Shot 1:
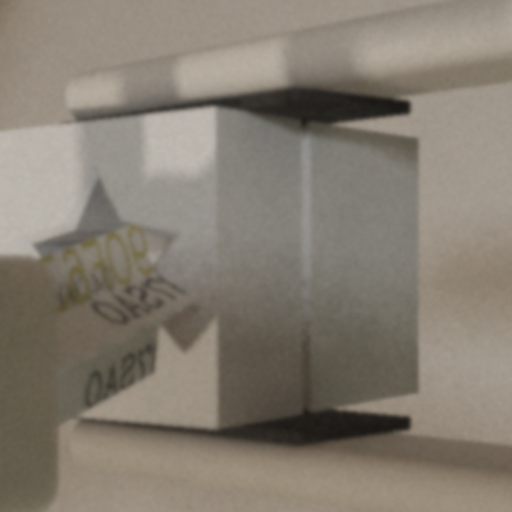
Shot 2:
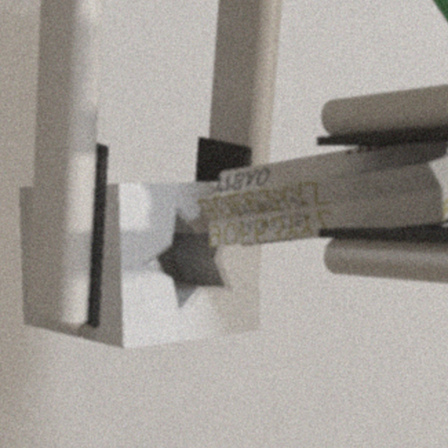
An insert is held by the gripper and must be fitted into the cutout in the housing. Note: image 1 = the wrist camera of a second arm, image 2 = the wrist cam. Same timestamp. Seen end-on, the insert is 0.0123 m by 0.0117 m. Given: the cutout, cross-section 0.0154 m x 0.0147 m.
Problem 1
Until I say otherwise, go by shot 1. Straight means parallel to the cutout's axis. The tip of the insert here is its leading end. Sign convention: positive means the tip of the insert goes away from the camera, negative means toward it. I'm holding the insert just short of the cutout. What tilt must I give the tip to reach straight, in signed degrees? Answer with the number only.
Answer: -6
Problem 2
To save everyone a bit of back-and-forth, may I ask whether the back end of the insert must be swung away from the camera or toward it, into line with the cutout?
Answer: Away
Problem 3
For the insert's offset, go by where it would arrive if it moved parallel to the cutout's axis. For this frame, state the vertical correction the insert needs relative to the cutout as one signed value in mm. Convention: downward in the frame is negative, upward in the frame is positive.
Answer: +2.4 mm
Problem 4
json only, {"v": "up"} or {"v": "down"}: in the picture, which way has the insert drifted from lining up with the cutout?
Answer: {"v": "down"}
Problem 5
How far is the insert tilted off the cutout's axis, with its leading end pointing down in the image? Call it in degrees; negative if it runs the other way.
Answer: -12
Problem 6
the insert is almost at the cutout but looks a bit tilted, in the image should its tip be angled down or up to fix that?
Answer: its tip should be angled down.
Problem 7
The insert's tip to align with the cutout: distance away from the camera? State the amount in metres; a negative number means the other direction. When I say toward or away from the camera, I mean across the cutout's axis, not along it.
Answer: +0.0076
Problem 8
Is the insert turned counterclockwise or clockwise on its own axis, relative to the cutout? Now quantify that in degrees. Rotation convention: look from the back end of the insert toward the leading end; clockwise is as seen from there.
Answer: 19 deg clockwise
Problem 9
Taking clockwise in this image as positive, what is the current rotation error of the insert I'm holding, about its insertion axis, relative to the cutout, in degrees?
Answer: +19°
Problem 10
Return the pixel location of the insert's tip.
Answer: (125, 298)
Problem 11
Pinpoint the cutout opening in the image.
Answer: (93, 270)
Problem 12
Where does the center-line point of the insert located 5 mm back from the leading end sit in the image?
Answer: (92, 312)
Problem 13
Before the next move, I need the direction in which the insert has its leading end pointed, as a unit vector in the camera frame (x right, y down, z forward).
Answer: [0.59, -0.24, 0.77]
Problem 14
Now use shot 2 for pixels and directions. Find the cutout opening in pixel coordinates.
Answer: (193, 260)
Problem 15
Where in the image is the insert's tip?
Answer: (224, 213)
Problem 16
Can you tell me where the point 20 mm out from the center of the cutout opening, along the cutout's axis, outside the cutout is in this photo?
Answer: (270, 267)
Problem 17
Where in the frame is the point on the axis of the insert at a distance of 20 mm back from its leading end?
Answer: (325, 198)
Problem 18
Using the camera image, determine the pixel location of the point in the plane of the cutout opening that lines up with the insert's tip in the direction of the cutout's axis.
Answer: (204, 212)
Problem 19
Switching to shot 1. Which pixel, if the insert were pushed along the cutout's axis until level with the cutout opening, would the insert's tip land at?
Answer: (166, 296)
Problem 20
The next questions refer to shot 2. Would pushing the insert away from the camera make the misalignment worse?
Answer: Yes
